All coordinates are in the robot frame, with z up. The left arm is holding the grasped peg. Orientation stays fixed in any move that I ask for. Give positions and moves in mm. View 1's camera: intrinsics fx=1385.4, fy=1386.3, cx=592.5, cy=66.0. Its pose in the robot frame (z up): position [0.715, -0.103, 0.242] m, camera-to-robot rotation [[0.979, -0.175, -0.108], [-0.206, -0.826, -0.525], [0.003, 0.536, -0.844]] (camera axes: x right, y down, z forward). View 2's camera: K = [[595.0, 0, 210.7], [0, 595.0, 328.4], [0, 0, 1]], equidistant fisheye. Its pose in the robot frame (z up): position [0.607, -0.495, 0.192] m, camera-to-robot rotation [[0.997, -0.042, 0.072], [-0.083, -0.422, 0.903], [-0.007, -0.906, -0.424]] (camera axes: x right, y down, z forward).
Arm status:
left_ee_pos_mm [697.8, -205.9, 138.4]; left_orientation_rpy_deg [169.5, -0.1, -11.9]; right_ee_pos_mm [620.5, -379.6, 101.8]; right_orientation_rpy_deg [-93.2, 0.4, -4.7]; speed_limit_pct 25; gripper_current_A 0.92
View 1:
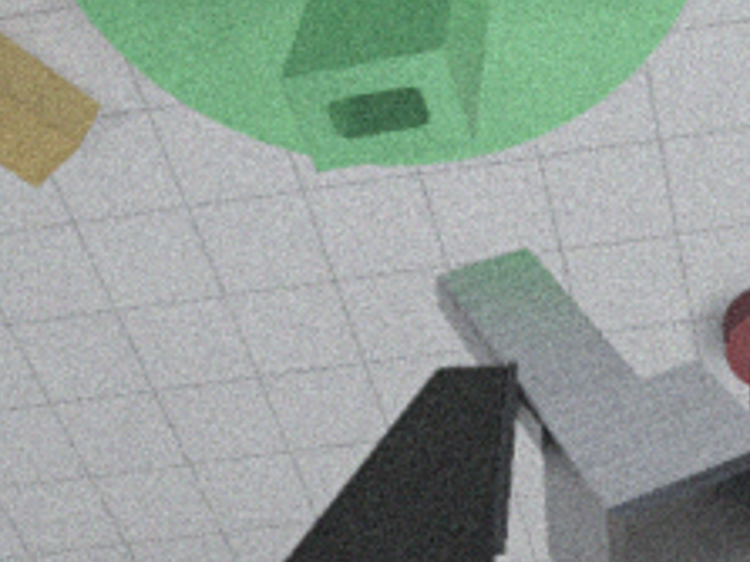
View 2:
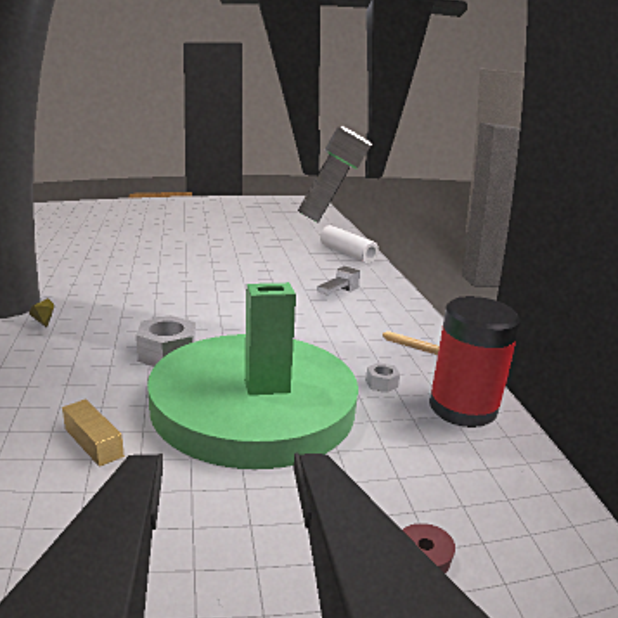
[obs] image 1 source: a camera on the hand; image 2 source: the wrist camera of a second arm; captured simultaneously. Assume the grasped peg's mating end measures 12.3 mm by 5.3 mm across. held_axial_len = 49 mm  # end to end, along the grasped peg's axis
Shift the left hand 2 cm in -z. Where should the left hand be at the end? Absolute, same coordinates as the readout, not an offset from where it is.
[697.8, -205.9, 118.4]
